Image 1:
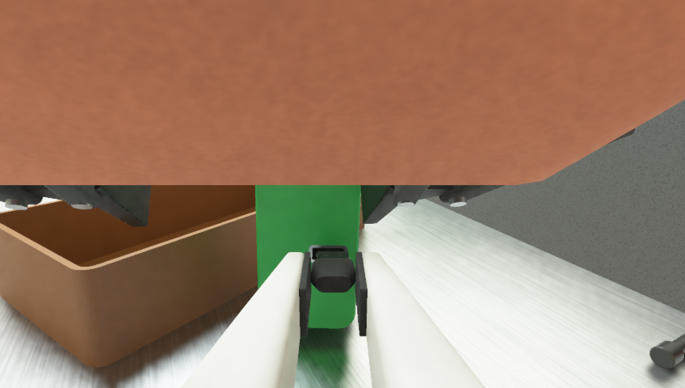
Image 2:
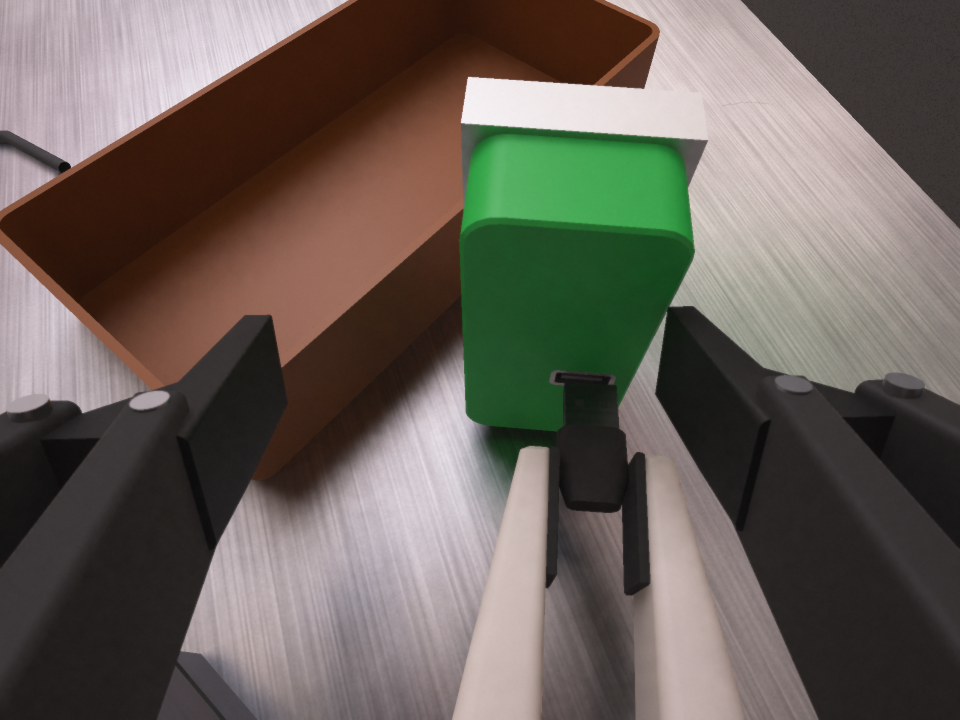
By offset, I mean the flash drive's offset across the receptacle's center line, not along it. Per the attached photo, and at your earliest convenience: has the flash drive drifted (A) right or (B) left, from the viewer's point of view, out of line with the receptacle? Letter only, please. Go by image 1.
A
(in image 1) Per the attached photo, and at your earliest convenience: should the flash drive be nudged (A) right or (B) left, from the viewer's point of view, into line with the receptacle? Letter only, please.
B
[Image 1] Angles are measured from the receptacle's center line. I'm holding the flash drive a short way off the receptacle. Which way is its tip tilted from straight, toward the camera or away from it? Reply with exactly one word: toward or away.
away
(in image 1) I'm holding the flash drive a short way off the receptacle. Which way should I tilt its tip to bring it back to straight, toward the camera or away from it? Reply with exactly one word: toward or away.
toward
